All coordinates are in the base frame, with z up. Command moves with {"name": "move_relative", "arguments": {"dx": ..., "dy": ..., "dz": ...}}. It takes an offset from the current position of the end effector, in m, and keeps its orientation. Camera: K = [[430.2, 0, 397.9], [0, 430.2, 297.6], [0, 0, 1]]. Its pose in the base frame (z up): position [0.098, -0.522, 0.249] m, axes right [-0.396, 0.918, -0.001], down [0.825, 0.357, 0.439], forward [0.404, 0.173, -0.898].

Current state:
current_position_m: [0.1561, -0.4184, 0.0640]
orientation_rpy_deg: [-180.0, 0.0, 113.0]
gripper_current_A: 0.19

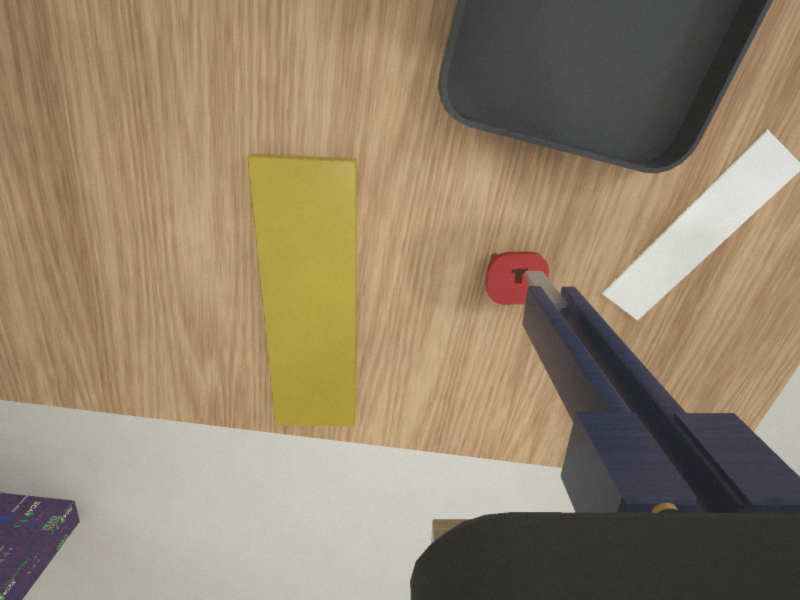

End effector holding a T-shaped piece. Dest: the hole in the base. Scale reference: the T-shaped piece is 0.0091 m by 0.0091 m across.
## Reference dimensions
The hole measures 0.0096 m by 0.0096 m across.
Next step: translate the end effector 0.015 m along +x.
{"name": "move_relative", "arguments": {"dx": 0.0150, "dy": 0.0000, "dz": 0.0000}}
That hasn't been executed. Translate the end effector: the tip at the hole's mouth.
{"name": "move_relative", "arguments": {"dx": 0.0087, "dy": 0.0043, "dz": -0.0263}}
